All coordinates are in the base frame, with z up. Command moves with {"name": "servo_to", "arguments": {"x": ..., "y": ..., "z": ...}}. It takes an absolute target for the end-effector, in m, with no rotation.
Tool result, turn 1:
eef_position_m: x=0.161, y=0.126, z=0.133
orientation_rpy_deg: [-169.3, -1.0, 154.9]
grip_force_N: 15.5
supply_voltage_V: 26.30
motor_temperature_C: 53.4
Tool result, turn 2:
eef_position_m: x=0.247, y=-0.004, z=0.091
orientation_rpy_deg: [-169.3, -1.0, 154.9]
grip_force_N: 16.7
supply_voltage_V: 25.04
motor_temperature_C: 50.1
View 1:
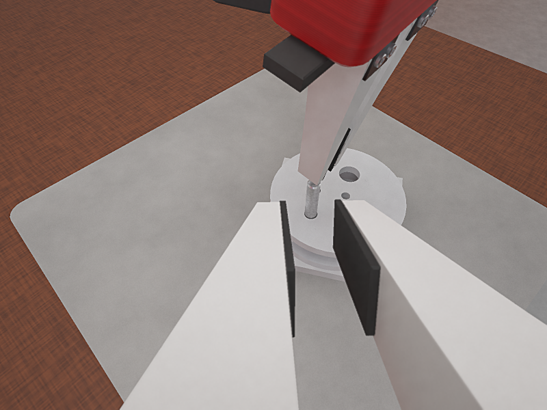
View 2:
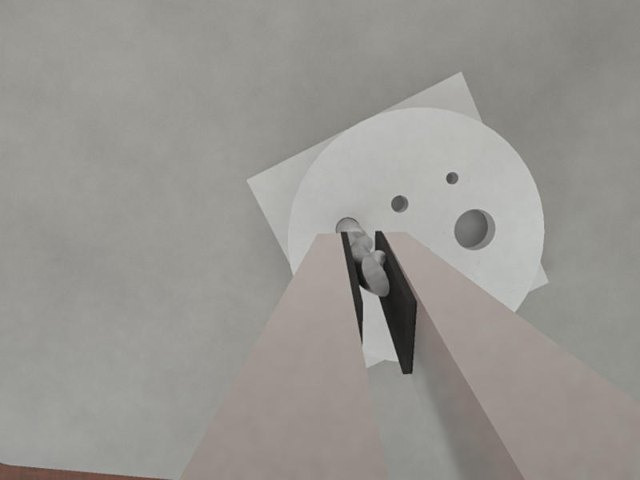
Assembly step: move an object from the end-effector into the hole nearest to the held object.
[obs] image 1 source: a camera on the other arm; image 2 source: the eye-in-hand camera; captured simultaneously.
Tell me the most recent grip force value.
16.7 N
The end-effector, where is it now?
x=0.247, y=-0.004, z=0.091
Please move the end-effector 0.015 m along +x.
{"name": "servo_to", "arguments": {"x": 0.262, "y": -0.004, "z": 0.091}}
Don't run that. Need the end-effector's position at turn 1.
x=0.161, y=0.126, z=0.133
